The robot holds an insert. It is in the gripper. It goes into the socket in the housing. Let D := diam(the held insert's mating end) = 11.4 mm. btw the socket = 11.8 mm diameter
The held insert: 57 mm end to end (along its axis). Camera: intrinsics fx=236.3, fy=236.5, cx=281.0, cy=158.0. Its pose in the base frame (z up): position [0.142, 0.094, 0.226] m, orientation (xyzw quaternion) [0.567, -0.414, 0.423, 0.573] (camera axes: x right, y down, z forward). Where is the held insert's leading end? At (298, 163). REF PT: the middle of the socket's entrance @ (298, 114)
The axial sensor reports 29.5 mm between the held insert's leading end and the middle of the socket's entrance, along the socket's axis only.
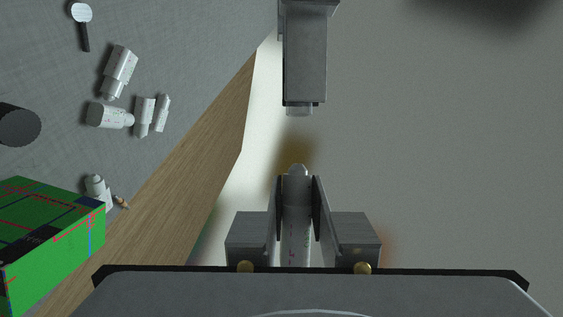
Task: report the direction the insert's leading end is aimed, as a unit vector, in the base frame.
[0.97, 0.00, -0.26]
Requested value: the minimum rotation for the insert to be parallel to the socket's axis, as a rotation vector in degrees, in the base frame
[0, 3, 0]
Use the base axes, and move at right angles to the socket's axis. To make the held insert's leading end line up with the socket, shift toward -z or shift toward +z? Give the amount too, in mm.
1 mm +z
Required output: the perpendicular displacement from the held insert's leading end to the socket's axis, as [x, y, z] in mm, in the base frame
[0.4, -7.1, 1.1]
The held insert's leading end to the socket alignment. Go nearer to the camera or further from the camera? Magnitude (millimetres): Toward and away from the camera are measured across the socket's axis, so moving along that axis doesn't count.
Hard to tell from this view: probably between 1 mm nearer and 14 mm further. A closer look or another angle would help.
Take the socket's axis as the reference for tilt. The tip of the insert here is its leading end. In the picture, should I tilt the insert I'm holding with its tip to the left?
Yes
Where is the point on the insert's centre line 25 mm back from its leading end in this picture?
(296, 206)
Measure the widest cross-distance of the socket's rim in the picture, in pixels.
19
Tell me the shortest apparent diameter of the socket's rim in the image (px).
4
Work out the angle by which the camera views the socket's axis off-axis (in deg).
80
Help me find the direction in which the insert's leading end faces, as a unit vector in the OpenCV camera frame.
[0.05, -1.00, 0.00]
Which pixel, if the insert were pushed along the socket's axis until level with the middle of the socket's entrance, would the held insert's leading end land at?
(297, 112)
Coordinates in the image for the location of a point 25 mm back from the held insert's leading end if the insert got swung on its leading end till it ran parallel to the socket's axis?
(298, 207)
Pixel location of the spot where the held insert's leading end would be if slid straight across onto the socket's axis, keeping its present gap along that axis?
(299, 163)
